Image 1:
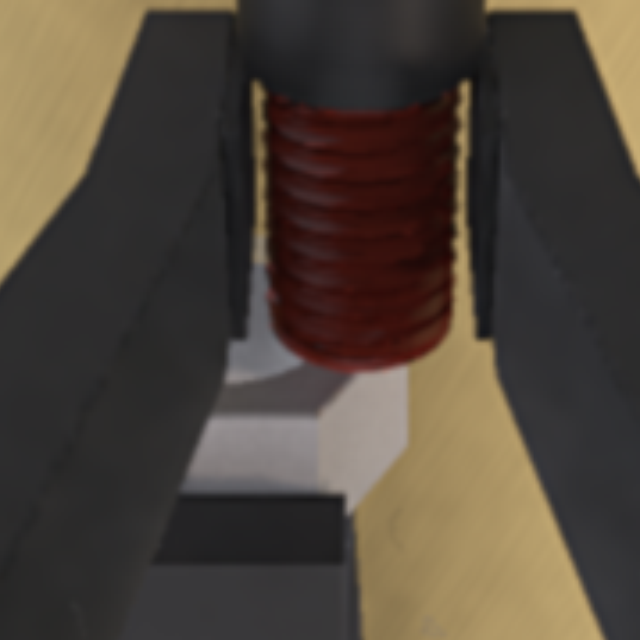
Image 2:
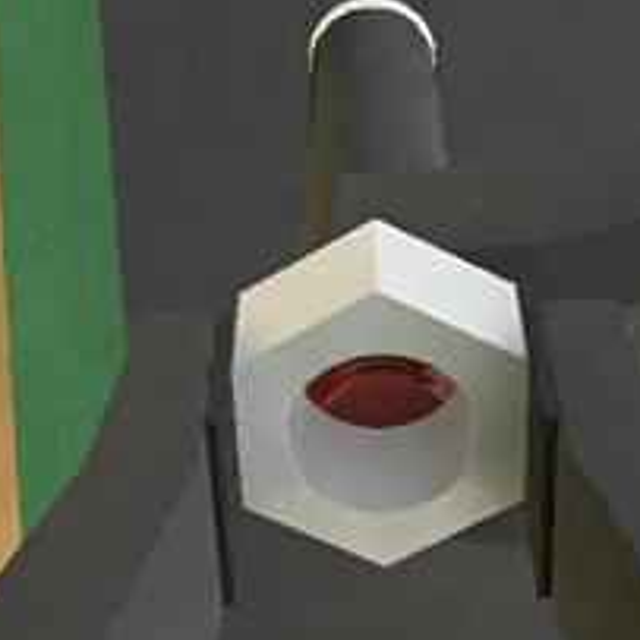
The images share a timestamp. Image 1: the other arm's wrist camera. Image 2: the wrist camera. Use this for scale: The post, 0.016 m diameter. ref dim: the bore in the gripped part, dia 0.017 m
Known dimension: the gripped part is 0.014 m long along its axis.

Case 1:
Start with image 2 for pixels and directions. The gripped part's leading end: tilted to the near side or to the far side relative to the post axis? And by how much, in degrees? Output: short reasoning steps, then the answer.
If it were straight, the gripped part would be seen about 32° from end-on
It's seen about 32° from end-on
Its tail end leans 32 - 32 = 0°
Answer: 0°
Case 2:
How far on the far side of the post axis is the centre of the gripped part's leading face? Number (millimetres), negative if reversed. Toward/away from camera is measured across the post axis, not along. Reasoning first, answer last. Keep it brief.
Image 2: leading end at (379, 355), post at (384, 446)
Image 1: leading end at (232, 319), post at (361, 319)
Let g be the gap along the axis, d the offset away from image 2's camera, and s the offset to the right in image 2
s ≈ -0.3 mm
In image 2 it looks -8.8 mm out along the axis: 0.57 g + 0.82 d = -8.8
In image 1 it looks -0.1 mm out along the axis: 0.81 g + 0.59 s = -0.1
Solving: g = 0.1 mm, d = -10.8 mm
Answer: -10.8
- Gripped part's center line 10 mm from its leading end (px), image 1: (236, 413)
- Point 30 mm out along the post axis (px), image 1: (361, 586)
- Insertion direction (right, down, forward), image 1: [0.00, -0.88, -0.47]
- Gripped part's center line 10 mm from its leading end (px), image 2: (380, 413)
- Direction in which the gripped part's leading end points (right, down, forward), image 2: [0.01, -0.51, 0.86]
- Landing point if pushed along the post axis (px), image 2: (379, 354)
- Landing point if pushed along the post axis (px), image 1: (232, 317)
